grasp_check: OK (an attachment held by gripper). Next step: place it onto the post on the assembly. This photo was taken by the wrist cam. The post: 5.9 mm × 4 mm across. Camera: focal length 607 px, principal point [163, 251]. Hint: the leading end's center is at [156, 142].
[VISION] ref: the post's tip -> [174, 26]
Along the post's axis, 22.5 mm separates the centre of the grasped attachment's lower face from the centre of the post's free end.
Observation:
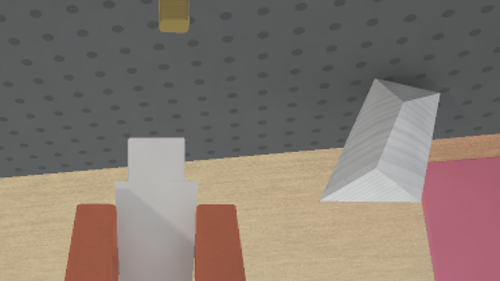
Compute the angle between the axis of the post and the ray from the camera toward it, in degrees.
52.1°
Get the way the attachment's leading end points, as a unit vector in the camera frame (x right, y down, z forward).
[0.00, -1.00, 0.03]
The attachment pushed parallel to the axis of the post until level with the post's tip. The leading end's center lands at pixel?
[154, 45]
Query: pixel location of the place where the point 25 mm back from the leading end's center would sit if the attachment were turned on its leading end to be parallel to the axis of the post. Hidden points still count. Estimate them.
[159, 263]
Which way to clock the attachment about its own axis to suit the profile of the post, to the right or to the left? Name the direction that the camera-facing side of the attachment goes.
right
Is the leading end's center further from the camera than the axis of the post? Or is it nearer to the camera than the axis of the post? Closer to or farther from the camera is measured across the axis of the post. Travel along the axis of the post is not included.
further
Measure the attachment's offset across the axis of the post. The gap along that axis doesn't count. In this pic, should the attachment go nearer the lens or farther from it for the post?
Nearer
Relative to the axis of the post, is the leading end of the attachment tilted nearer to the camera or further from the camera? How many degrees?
nearer, 15.8°
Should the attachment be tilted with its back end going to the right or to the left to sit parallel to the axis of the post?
right
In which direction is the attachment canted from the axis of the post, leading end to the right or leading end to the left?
right
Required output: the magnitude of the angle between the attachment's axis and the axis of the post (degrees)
15.8°
